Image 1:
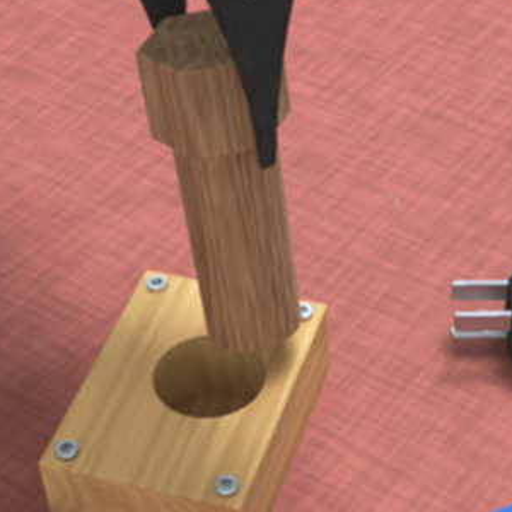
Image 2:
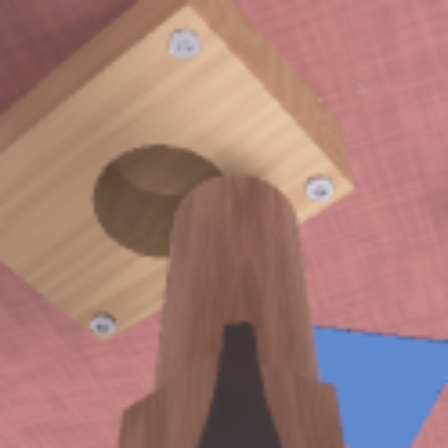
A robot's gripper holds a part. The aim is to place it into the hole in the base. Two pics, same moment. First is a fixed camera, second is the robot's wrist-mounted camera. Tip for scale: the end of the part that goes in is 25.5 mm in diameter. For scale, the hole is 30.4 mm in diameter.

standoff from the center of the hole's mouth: 10.4 mm
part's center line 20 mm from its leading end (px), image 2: (236, 286)
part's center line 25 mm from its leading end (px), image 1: (241, 243)
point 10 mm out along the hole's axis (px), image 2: (159, 234)
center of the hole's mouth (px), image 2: (163, 204)
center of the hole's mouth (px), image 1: (209, 375)
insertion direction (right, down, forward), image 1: [0.03, 0.69, 0.73]

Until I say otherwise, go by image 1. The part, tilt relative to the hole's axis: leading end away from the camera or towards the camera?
towards

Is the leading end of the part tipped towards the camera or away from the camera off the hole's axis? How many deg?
7° towards
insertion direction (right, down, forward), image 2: [0.02, -0.57, 0.82]
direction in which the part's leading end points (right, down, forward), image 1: [0.11, 0.76, 0.64]

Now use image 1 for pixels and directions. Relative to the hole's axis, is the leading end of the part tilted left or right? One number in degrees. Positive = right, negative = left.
+4

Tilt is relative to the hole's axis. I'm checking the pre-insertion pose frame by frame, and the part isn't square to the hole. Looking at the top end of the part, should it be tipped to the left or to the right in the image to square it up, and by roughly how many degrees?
To the right, about 4°
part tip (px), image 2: (235, 230)
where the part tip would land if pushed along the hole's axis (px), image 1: (256, 348)
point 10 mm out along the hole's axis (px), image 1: (206, 349)
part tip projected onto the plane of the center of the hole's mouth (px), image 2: (235, 200)

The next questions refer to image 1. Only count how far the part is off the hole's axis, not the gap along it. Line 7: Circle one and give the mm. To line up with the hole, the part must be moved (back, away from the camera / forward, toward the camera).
Forward, toward the camera, 8.3 mm
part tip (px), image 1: (253, 321)

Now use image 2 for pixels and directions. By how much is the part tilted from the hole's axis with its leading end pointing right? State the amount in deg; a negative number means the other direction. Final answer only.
0
